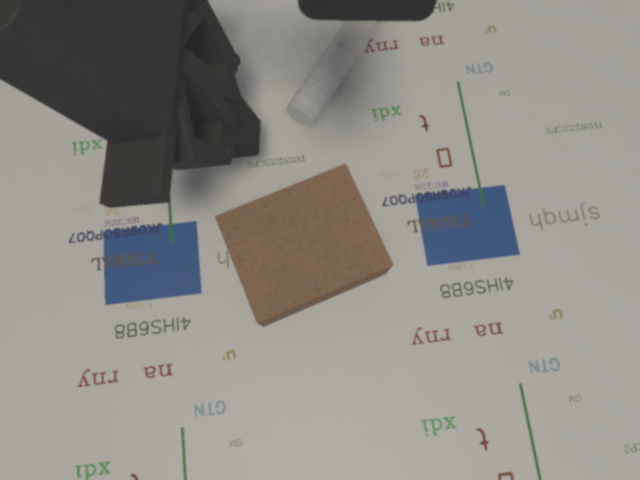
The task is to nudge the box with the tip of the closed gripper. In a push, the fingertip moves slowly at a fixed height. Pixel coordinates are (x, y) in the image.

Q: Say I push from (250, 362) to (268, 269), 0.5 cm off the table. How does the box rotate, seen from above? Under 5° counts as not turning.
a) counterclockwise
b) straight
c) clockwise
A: c
